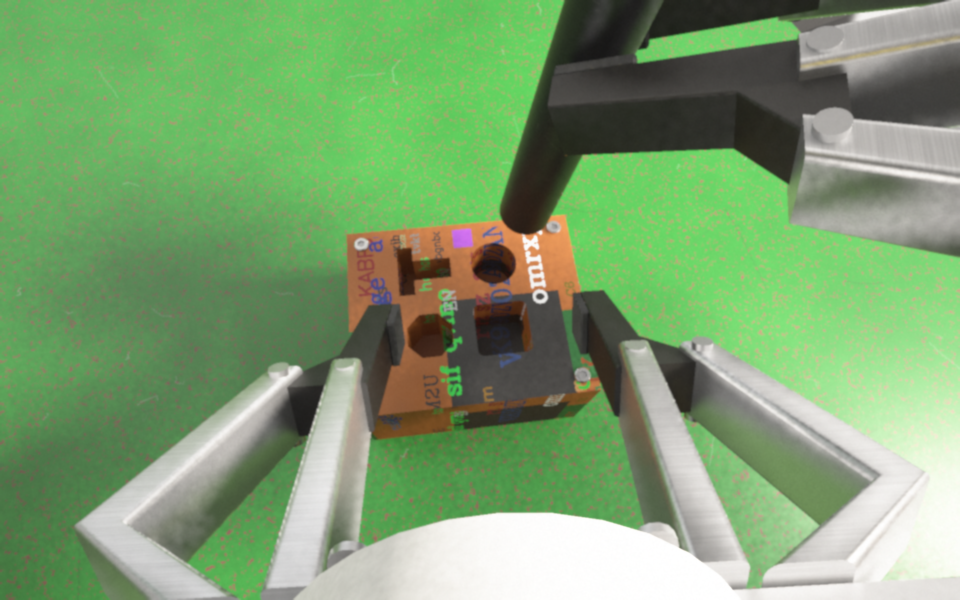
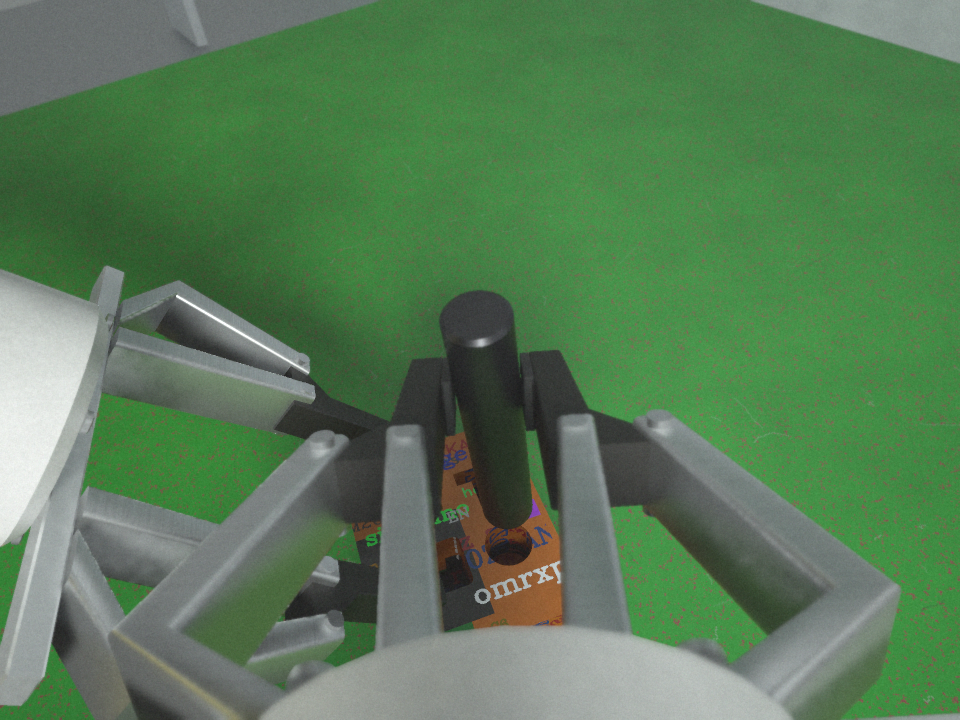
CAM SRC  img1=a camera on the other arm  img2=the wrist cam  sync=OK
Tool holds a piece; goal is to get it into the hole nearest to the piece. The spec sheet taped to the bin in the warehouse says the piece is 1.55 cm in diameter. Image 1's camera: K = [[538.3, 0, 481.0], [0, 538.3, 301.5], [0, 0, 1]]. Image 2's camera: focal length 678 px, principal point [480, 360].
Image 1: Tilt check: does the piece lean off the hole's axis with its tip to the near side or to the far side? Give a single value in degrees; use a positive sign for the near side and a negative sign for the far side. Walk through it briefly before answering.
If it were straight, the piece would be seen about 33° from end-on
It's seen about 30° from end-on
Its tail end leans 33 - 30 = 3° to the near side, so its tip points to the far side
Final answer: -3
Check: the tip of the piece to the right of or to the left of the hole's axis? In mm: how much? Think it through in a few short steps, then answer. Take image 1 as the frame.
Tip at [523, 213], hole at [493, 263]
Gap along the axis ≈ 36.7 mm
Pushed straight in, it lands at [513, 266]
Its miss has a component of 20.5 px right
Scale that way ≈ 2.72 px/mm
Offset = 20.5 / 2.72 = 7.5 mm
Final answer: 7.5 mm right
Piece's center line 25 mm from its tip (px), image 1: [542, 168]
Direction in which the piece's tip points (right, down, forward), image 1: [-0.12, 0.31, 0.94]
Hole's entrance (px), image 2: [508, 543]
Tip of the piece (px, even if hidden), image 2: [507, 506]
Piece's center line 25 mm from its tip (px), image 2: [501, 467]
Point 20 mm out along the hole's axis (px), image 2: [507, 513]
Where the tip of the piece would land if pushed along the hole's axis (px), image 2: [509, 563]
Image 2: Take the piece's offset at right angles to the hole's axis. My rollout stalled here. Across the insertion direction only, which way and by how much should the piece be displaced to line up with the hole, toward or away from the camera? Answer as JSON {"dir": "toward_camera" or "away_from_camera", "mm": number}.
{"dir": "away_from_camera", "mm": 7.5}
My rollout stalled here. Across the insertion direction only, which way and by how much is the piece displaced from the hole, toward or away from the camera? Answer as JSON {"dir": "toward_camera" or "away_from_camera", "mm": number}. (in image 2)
{"dir": "toward_camera", "mm": 7.5}
